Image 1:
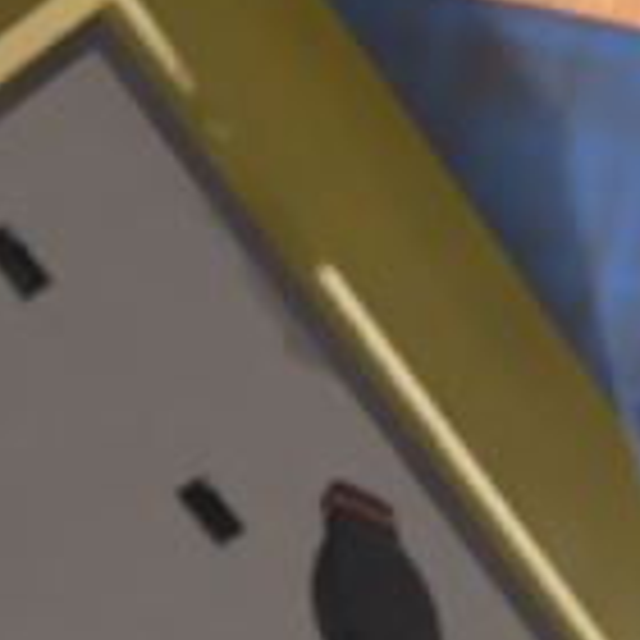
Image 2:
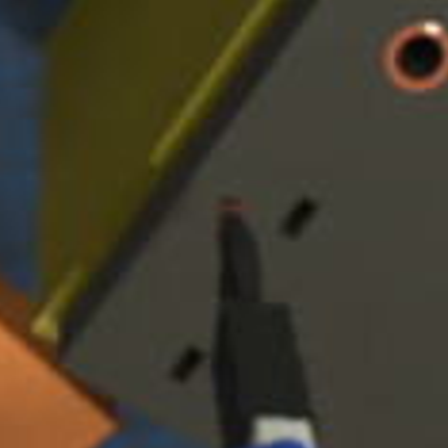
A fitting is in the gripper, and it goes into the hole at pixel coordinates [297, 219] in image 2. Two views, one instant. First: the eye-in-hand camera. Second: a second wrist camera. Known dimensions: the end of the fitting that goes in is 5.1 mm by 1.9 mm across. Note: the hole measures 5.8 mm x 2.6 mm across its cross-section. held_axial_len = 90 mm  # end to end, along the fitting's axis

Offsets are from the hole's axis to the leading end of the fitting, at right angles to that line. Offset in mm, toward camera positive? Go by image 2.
9 mm

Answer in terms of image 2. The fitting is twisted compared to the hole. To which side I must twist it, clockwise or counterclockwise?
Clockwise

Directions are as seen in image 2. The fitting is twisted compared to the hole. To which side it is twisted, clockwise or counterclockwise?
Counterclockwise

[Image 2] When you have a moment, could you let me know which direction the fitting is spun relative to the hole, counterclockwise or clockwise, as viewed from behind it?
Counterclockwise

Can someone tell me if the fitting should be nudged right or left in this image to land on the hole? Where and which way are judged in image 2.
It should be nudged right.

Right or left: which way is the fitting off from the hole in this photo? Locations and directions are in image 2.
It's off to the left.

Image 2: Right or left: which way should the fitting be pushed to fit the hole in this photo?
It should be pushed to the right.
